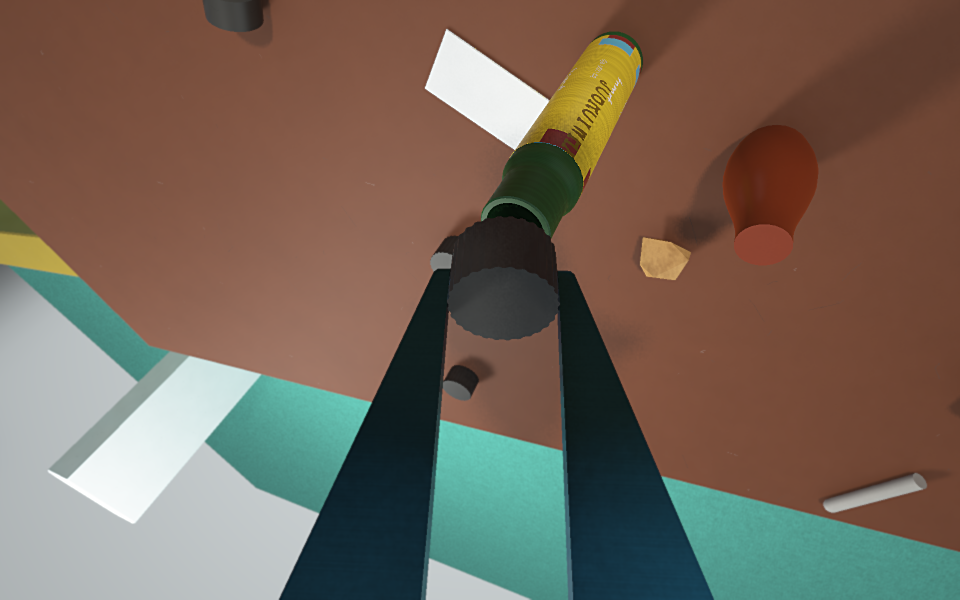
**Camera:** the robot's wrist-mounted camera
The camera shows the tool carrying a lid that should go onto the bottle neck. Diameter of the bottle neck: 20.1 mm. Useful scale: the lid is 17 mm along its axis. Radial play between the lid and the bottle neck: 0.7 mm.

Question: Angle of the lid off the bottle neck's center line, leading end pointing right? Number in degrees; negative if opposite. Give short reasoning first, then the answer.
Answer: Leading end at [504, 256]
10 mm back along its center line: [503, 285]
If it were straight, that would be at [488, 282]
The difference has a component of 13.8 px right
At about 4.13 px/mm, that's 13.8 / 4.13 = 3.3 mm
Its back end leans asin(3.3 / 10) = 19° that way, so its leading end points left
Final answer: -19
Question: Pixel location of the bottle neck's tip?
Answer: [514, 228]
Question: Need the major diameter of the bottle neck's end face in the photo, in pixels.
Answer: 71
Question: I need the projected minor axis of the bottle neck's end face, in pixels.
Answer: 52
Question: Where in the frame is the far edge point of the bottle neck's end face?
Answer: [502, 250]
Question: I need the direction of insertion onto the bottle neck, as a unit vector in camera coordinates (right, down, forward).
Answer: [0.40, -0.69, 0.61]
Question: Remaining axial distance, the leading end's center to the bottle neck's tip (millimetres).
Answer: 11.1 mm
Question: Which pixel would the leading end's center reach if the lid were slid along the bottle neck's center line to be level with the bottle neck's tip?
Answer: [519, 230]
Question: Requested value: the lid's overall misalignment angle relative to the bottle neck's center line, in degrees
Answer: 21
